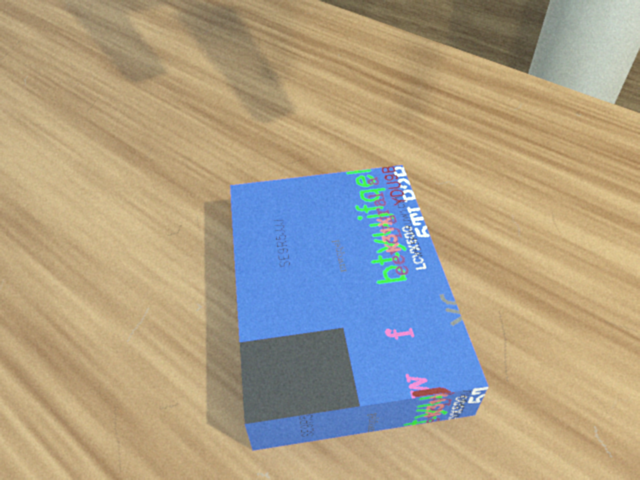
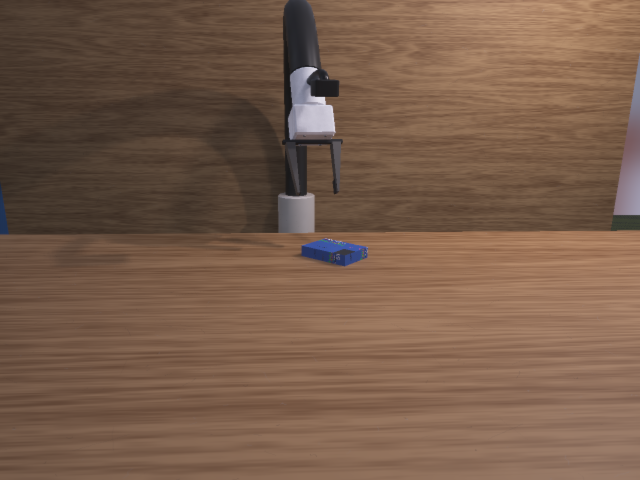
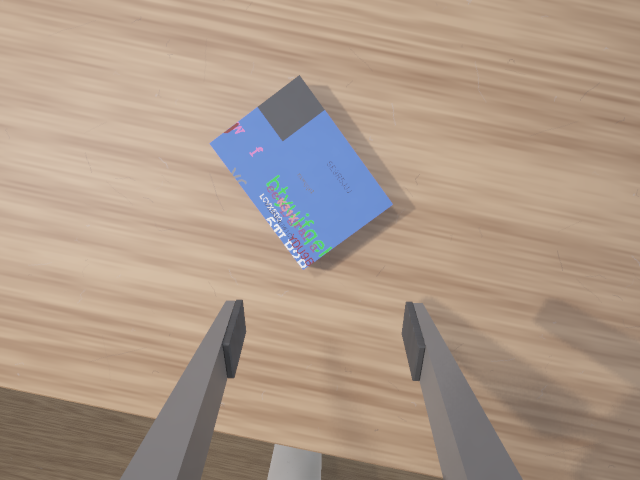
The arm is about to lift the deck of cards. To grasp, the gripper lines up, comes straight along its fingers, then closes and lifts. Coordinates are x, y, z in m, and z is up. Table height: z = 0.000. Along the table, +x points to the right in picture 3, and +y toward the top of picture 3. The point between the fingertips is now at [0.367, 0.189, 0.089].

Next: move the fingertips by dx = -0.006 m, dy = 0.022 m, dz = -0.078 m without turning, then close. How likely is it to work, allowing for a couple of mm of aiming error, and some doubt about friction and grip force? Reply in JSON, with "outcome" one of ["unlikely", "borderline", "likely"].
{"outcome": "unlikely"}
